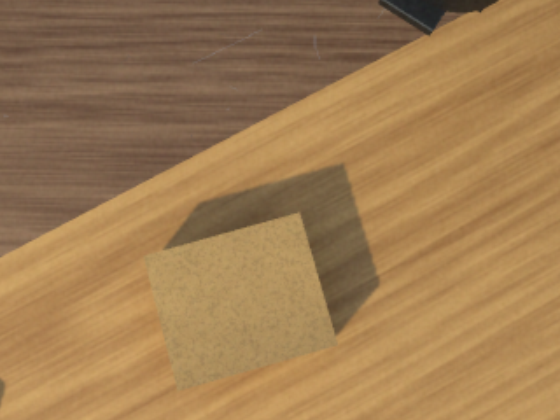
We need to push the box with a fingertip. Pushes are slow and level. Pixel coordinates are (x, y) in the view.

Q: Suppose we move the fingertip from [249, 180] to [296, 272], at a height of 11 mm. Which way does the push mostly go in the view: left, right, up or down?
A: down

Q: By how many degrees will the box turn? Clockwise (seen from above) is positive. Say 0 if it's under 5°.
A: 41
